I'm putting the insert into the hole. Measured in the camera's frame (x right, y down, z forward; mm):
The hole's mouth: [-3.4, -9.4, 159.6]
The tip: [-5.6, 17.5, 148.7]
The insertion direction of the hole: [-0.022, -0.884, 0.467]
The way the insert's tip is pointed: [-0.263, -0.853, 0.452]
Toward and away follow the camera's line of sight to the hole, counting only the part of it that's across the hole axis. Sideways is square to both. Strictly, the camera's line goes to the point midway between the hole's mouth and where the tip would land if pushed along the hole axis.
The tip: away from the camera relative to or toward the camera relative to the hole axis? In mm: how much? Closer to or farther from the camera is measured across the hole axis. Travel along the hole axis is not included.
Away, 2.9 mm
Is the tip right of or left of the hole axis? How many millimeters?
Left, 2.7 mm
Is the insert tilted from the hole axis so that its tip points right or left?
Left
